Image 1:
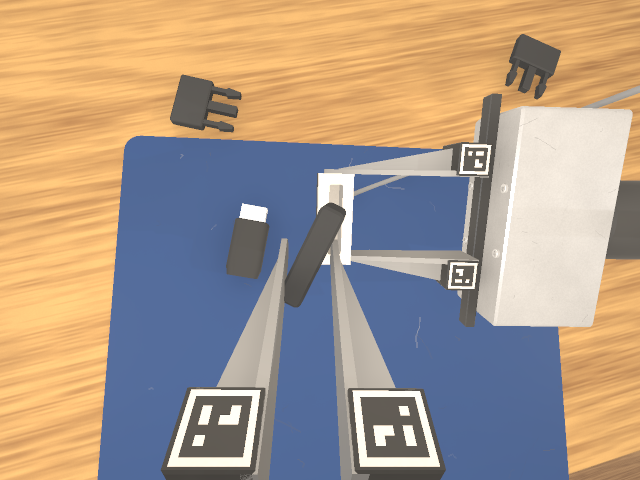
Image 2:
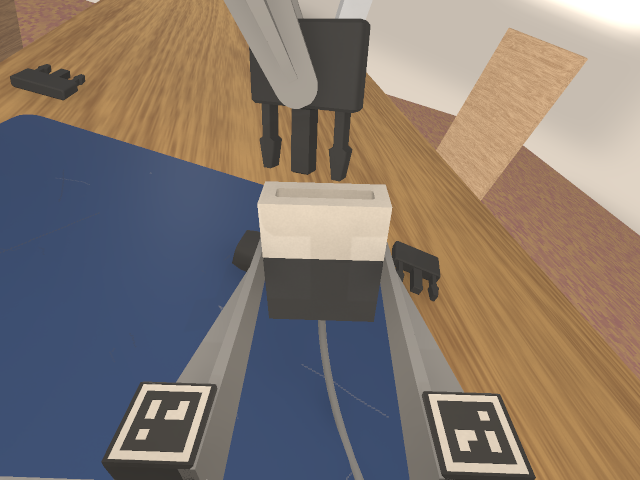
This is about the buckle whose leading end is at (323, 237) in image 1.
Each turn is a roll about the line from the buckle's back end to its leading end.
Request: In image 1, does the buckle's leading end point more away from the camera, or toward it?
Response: Away

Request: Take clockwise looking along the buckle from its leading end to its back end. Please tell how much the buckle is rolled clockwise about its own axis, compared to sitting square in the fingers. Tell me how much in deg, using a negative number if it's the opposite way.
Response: -24.7
